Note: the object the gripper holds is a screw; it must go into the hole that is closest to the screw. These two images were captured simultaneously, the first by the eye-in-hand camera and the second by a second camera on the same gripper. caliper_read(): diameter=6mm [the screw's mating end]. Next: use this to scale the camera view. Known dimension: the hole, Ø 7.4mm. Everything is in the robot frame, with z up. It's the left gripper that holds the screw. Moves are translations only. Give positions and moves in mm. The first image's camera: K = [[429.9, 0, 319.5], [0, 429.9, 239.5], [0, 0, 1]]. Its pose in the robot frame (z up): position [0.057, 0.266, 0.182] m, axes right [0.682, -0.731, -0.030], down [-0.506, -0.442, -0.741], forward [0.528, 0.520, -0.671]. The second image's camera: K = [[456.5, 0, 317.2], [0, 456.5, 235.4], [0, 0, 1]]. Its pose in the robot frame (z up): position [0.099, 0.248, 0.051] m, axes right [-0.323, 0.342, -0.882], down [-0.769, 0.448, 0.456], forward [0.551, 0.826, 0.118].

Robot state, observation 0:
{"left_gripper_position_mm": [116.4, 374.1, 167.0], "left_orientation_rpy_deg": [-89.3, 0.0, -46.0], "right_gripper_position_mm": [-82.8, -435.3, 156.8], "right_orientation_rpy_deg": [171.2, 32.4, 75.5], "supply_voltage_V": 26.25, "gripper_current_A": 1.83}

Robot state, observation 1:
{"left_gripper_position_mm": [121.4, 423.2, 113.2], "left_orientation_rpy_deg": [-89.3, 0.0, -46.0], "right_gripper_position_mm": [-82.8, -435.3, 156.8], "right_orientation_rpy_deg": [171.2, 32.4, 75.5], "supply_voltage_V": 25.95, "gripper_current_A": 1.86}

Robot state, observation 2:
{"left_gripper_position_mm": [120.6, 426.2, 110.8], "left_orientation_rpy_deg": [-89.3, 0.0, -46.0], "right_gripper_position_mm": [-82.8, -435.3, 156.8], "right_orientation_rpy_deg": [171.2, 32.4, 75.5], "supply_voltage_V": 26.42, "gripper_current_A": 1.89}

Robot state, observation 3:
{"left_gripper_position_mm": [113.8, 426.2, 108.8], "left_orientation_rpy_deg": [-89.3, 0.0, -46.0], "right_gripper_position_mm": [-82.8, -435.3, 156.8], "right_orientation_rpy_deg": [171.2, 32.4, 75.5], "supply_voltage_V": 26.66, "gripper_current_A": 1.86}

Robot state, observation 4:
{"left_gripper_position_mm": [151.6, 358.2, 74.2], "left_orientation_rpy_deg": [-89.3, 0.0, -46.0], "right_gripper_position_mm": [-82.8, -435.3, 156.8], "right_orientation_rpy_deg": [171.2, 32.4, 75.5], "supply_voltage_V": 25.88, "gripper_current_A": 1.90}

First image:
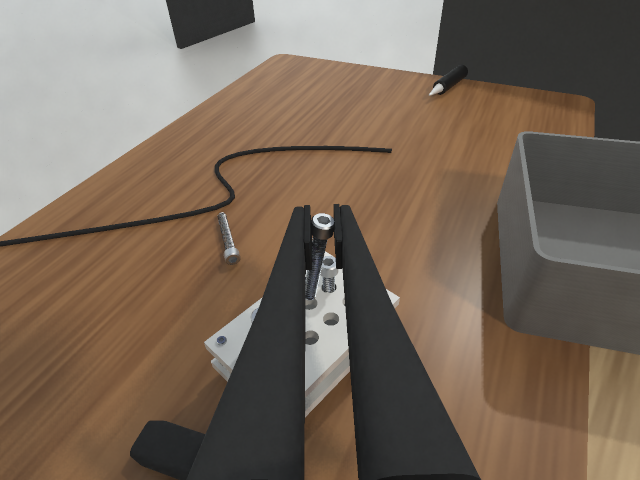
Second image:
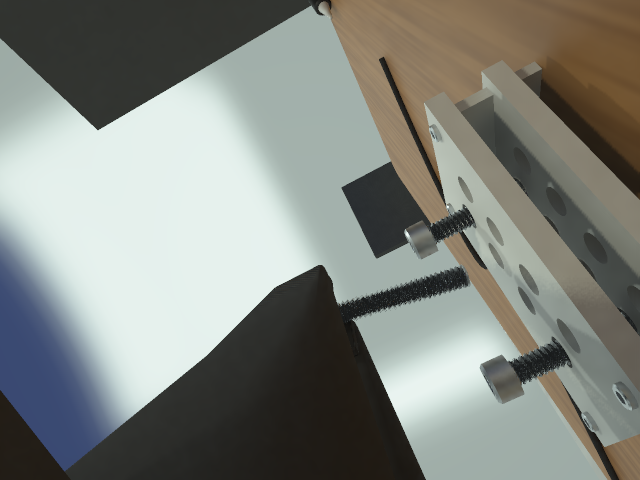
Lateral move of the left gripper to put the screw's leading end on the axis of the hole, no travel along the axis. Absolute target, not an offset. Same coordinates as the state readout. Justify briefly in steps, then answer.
Now at [151.6, 358.2, 74.2]
Move by [2.1, 2.3, 0.0]
x: 151.6 + 2.1 = 153.7
y: 358.2 + 2.3 = 360.5
z: 74.2 + 0.0 = 74.2
Answer: [153.7, 360.5, 74.2]

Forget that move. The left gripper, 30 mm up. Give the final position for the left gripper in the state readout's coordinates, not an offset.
[151.6, 358.2, 104.2]
